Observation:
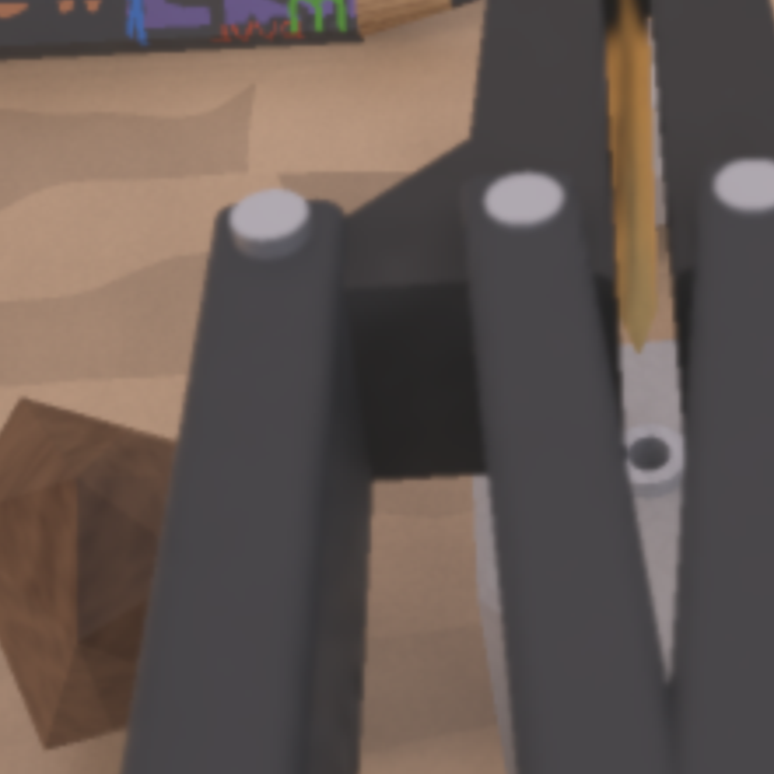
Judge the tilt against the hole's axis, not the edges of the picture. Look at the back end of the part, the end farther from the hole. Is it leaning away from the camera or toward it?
Away
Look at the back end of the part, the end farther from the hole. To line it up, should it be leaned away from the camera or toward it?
Toward it
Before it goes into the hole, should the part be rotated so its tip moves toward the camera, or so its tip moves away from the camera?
It should be rotated so its tip moves away from the camera.
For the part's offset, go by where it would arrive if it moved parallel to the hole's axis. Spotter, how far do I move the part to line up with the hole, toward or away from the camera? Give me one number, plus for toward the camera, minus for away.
+3 mm
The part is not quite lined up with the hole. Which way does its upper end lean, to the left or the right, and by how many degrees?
To the right, 2°
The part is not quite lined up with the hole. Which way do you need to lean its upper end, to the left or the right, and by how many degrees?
To the left, 2°
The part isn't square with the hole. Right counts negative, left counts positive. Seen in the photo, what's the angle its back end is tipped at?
-2°
